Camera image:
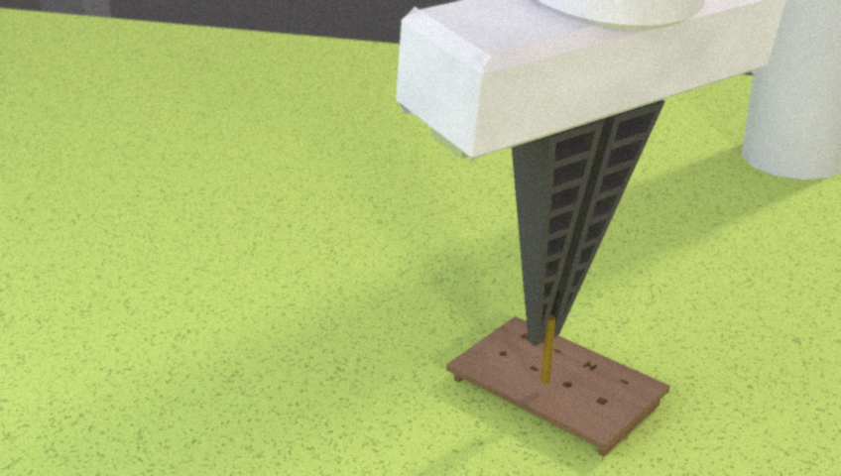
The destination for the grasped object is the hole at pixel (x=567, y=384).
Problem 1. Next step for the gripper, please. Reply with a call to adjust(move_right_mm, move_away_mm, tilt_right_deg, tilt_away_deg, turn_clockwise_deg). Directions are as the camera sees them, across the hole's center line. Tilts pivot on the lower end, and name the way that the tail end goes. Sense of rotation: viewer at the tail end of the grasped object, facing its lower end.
adjust(9.8, 5.2, -1, 0, 0)
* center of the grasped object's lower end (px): (545, 381)
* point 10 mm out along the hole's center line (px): (568, 366)
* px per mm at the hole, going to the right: 2.3
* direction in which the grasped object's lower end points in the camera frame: [0.00, 0.87, 0.50]
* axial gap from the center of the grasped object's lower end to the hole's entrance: 5 mm
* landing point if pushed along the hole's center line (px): (545, 389)
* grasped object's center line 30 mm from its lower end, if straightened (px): (548, 325)
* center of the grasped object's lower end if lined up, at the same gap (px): (568, 376)
